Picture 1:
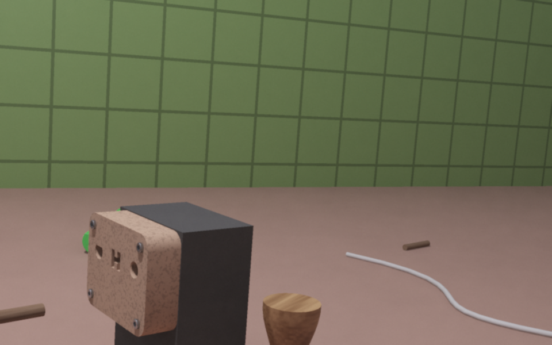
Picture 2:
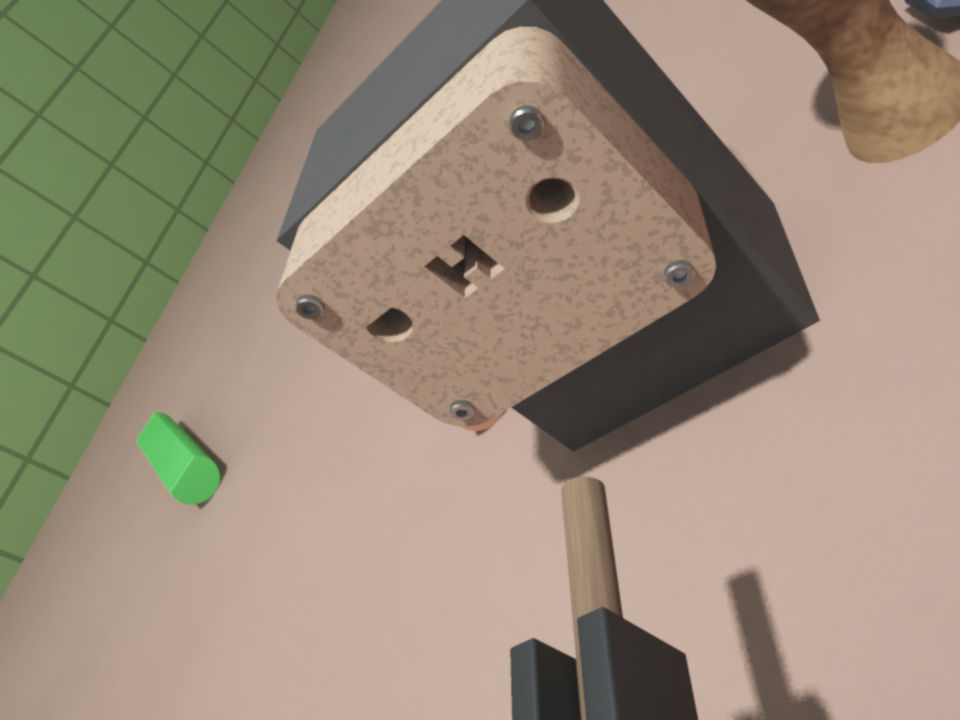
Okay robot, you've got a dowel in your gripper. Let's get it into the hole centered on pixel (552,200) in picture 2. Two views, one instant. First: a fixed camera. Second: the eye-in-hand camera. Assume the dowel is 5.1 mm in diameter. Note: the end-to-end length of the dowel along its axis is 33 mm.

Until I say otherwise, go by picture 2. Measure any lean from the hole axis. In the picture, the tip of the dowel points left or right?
left

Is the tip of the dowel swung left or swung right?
It's swung left.

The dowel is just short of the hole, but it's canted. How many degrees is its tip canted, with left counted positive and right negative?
+2°

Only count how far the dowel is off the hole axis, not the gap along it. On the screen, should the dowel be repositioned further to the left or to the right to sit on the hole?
It should be repositioned further to the left.

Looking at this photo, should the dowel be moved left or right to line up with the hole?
It should be moved left.

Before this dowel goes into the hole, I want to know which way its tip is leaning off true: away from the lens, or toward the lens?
Away from the lens

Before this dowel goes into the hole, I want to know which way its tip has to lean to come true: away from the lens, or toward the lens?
Toward the lens

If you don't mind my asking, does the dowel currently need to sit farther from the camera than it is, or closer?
closer

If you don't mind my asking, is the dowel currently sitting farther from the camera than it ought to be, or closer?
farther
